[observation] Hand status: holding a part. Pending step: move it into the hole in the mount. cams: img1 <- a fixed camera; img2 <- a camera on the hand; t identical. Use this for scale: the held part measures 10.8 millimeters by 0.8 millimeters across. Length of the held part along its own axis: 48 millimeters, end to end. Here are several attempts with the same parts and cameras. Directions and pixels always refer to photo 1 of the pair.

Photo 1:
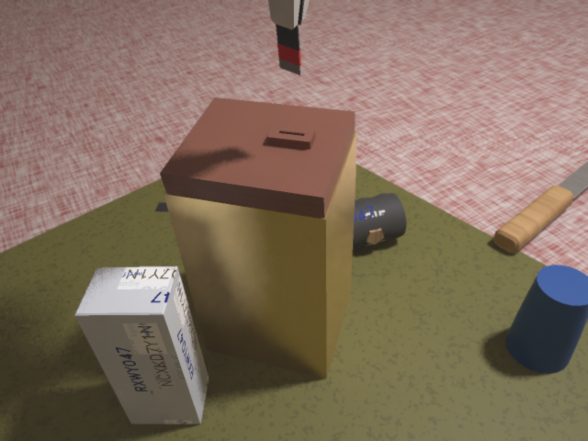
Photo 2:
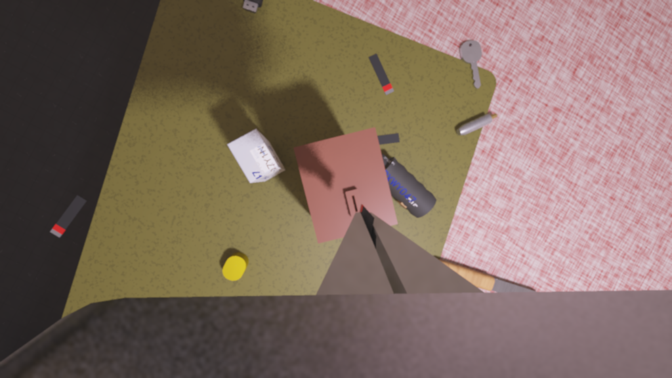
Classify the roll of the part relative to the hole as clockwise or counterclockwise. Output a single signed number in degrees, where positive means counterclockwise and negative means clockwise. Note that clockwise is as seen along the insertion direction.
-25

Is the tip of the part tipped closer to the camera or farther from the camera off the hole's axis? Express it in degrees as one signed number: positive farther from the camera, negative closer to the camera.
0

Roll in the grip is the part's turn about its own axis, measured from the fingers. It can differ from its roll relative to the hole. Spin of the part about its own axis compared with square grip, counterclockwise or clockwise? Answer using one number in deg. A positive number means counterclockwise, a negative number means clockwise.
-11

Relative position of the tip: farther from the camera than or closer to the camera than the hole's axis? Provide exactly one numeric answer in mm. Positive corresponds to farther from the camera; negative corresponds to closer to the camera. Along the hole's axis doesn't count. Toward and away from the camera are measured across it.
-1

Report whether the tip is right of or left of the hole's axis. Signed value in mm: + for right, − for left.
2
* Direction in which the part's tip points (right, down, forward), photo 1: [0.07, 0.69, 0.72]

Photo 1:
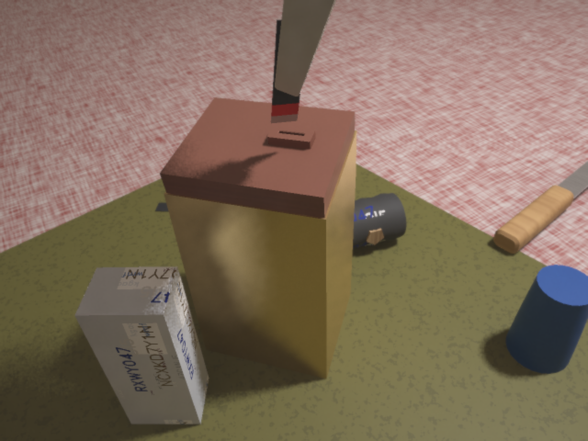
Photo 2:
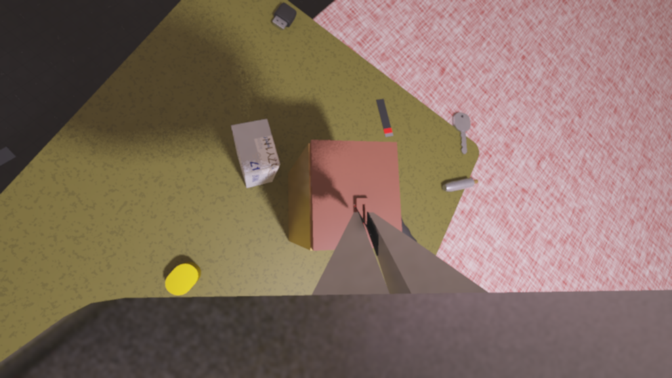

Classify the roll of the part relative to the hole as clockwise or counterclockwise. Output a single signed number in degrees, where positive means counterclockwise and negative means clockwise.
28

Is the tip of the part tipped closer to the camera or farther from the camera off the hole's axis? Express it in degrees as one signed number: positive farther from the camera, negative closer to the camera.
14

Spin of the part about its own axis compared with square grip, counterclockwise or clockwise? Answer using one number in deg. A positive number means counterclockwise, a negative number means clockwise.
28

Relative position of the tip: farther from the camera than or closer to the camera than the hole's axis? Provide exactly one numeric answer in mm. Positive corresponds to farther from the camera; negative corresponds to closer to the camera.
-6

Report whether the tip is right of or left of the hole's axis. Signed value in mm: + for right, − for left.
-3
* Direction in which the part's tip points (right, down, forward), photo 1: [-0.08, 0.52, 0.85]

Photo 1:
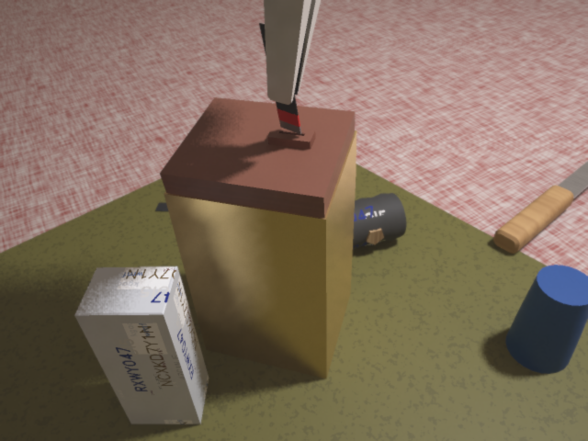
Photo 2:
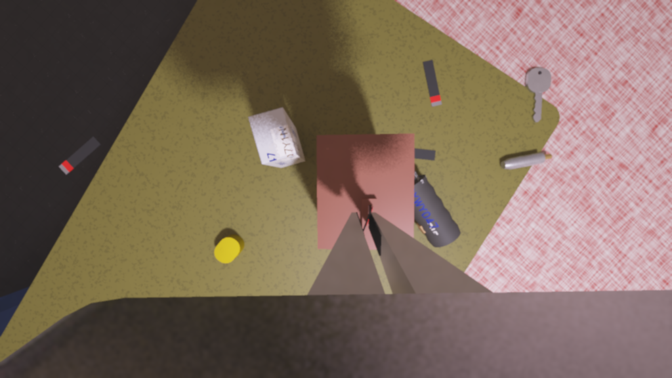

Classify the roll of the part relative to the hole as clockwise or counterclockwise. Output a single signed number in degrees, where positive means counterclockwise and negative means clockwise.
-20

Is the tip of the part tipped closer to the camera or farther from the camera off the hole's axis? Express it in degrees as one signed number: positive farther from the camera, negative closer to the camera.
4

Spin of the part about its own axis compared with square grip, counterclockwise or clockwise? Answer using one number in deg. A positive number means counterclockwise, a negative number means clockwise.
-20

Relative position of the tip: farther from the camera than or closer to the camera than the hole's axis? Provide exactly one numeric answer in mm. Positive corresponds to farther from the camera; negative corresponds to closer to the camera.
0

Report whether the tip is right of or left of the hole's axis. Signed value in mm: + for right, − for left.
0
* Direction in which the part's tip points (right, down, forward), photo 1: [0.14, 0.63, 0.76]

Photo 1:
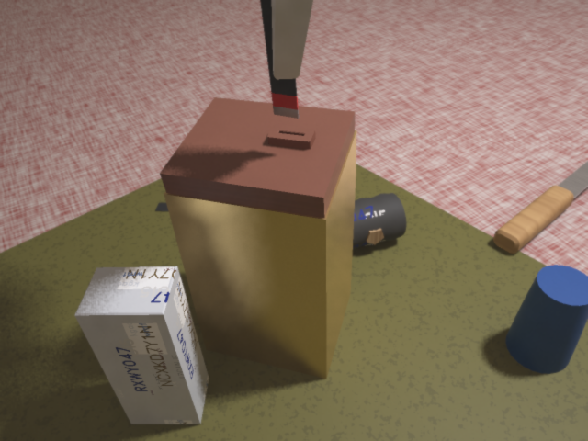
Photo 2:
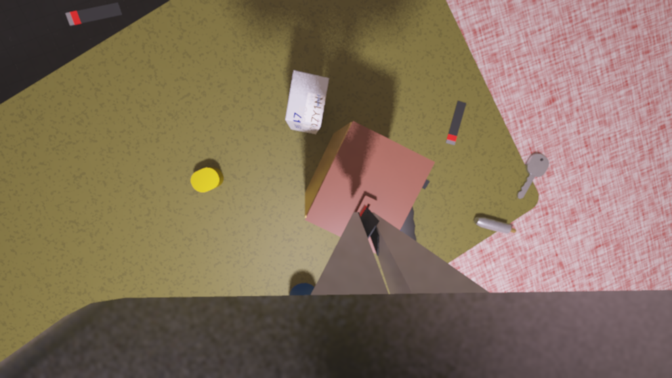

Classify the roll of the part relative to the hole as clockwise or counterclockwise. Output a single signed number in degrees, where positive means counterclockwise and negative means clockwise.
-5

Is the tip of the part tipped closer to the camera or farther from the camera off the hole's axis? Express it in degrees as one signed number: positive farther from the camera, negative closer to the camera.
0

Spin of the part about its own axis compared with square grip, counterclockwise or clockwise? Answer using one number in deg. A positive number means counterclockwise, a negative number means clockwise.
-32

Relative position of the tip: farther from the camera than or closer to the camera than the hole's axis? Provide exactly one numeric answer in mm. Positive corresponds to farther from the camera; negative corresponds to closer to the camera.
-5

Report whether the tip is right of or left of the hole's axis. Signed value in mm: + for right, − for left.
-1
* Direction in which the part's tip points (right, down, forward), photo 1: [0.07, 0.69, 0.72]

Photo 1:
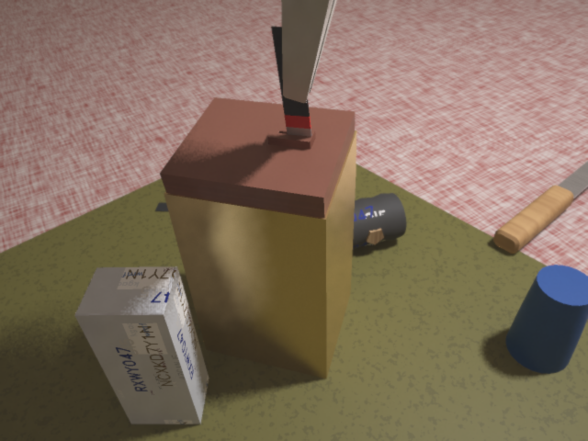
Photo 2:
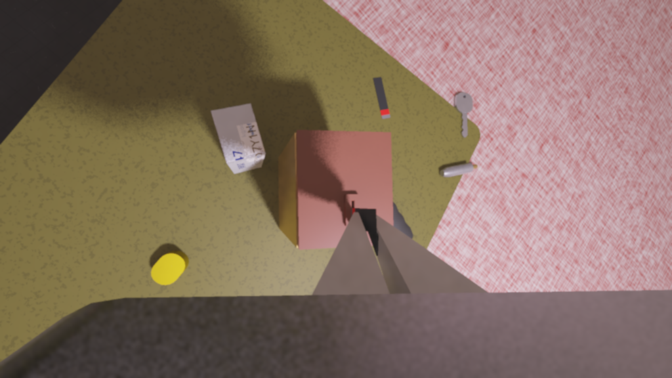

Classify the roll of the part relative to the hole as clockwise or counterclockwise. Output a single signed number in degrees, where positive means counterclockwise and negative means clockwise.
0

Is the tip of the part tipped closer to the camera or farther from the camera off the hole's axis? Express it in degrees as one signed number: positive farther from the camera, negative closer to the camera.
1

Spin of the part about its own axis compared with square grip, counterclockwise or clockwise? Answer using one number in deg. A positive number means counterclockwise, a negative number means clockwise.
1

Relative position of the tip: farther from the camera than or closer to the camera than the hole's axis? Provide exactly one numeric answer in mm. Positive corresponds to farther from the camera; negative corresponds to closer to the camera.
-2

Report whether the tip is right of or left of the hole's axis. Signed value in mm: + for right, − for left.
3
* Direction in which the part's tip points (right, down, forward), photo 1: [0.11, 0.67, 0.73]
